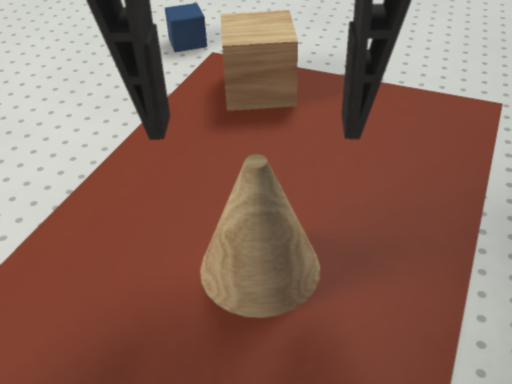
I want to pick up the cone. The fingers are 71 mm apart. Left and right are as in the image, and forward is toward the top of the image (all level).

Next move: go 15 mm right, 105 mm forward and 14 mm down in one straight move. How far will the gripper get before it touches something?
All the way
